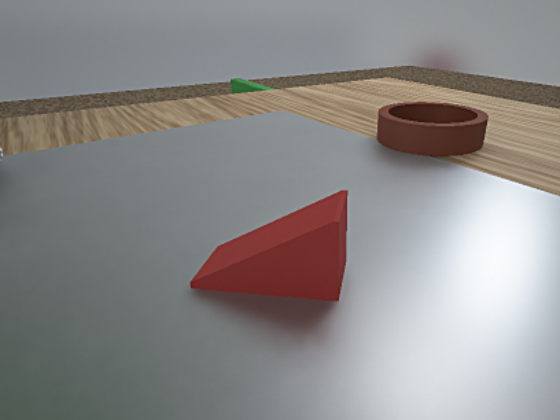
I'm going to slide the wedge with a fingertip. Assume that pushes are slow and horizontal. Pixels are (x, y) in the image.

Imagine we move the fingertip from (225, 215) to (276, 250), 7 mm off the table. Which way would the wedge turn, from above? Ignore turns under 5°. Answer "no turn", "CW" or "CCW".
CCW
